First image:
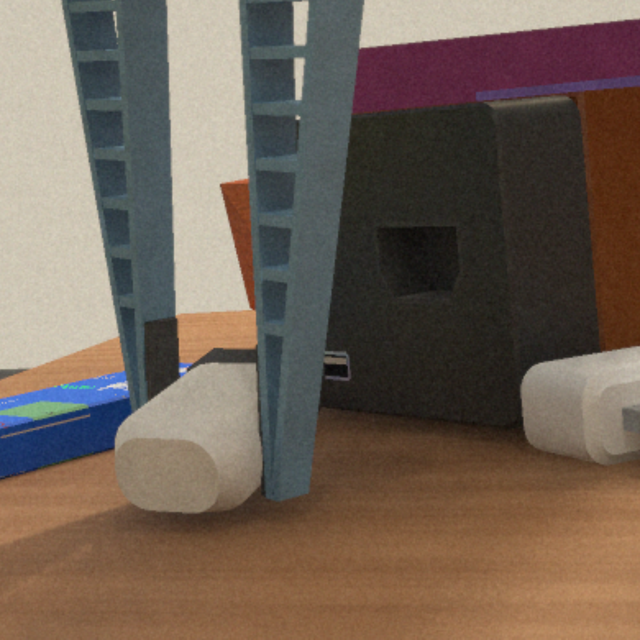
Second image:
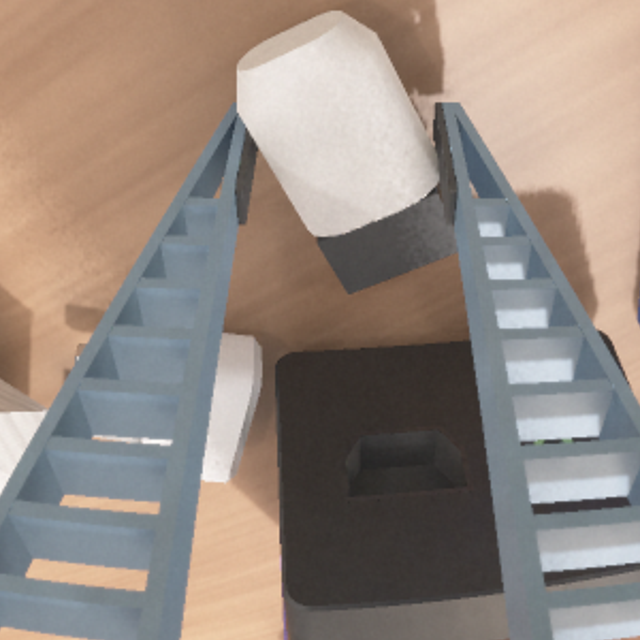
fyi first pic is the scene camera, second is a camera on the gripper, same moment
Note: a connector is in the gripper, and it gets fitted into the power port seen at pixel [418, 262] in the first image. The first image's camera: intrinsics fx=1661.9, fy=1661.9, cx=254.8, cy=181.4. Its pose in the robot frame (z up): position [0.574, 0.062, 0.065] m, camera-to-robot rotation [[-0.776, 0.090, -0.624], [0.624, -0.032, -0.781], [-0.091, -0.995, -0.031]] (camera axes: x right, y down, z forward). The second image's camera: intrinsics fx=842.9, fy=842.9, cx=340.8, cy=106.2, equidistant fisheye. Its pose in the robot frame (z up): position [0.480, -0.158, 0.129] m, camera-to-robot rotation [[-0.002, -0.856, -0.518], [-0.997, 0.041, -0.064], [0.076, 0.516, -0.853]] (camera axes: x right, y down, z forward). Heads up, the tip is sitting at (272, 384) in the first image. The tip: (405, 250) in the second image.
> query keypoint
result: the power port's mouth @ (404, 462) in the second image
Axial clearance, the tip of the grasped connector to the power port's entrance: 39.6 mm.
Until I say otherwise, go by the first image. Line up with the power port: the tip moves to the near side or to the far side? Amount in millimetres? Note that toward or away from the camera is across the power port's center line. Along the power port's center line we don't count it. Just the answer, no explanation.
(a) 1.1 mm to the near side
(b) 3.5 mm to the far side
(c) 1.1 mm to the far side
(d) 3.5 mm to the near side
d
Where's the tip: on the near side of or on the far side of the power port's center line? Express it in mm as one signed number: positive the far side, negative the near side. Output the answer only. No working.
3.5
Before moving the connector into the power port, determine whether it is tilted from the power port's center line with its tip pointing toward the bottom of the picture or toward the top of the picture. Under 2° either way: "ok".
Up
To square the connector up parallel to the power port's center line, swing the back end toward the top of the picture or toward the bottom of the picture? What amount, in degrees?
13° up
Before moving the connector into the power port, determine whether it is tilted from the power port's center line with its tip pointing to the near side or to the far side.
Far side
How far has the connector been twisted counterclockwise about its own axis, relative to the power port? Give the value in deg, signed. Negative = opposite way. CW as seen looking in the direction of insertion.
-5
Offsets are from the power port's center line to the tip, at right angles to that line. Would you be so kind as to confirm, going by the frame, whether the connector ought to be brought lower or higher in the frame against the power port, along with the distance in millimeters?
Higher, 17.6 mm
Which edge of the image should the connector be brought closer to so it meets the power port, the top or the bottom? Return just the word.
top
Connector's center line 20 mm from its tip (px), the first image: (227, 422)
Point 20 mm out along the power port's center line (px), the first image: (344, 275)
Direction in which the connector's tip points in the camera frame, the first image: [0.40, -0.23, 0.89]
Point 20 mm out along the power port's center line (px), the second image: (409, 398)
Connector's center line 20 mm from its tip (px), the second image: (355, 161)
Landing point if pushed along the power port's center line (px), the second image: (396, 392)
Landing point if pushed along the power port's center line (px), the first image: (424, 351)
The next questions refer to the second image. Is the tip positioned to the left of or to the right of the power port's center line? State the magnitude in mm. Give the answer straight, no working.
2.6 mm left
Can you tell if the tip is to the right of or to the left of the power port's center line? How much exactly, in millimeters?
2.6 mm left
